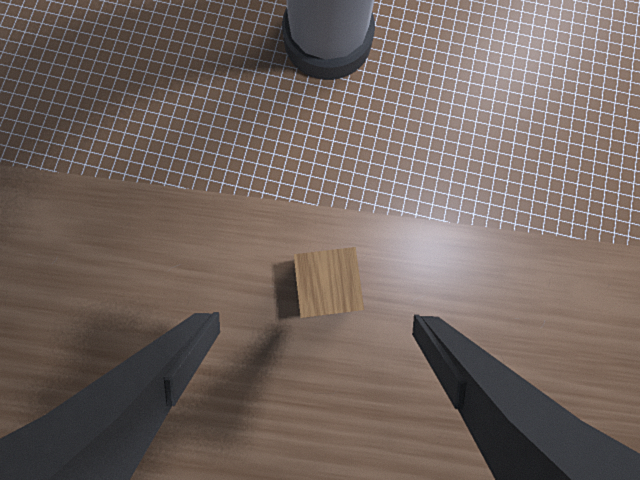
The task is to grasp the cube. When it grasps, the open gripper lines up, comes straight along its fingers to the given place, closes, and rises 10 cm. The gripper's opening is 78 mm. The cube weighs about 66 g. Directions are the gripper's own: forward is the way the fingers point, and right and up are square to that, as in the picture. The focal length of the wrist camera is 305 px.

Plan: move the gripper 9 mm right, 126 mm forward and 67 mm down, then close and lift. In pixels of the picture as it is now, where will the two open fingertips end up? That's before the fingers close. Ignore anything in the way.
(281, 323) and (372, 325)

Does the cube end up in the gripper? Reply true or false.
false

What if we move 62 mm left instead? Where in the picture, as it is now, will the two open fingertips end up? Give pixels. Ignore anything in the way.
(66, 319) and (259, 322)

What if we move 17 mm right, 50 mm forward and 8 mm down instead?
(278, 293) and (414, 295)
